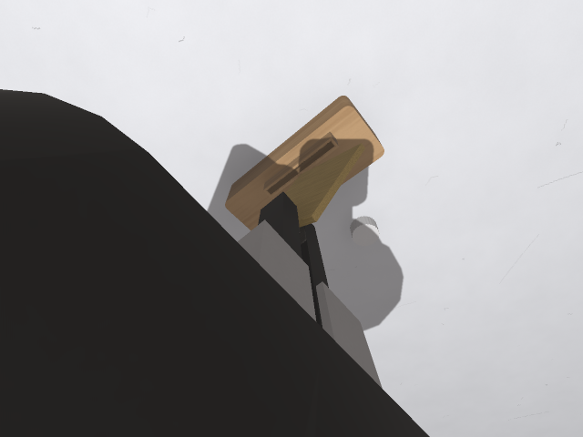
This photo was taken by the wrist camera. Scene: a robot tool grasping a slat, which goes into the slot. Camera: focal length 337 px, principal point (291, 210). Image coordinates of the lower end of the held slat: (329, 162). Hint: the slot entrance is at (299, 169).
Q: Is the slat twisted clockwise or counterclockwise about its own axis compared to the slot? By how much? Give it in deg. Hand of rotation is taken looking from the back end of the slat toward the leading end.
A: Counterclockwise, 2°

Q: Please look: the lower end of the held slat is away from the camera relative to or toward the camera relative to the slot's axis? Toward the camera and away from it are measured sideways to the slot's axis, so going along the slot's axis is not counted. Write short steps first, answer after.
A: Leading end at (329, 162), slot at (299, 169)
Gap along the axis ≈ 13.2 mm
Pushed straight in, it lands at (327, 153)
Its miss has a component of 12.8 px toward the camera
Scale that way ≈ 1.55 px/mm
Offset = 12.8 / 1.55 = 8.3 mm
Final answer: Toward

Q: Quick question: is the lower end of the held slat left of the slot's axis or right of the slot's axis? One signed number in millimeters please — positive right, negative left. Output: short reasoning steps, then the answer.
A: Leading end at (329, 162), slot at (299, 169)
Gap along the axis ≈ 13.2 mm
Pushed straight in, it lands at (327, 153)
Its miss has a component of 29.8 px right
Scale that way ≈ 1.68 px/mm
Offset = 29.8 / 1.68 = 17.7 mm
Final answer: 17.7

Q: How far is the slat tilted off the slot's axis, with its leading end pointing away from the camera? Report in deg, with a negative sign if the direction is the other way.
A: -13

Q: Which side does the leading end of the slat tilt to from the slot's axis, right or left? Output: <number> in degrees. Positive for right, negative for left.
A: 30

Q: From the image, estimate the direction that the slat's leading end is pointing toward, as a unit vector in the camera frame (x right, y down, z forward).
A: [0.49, -0.65, 0.58]
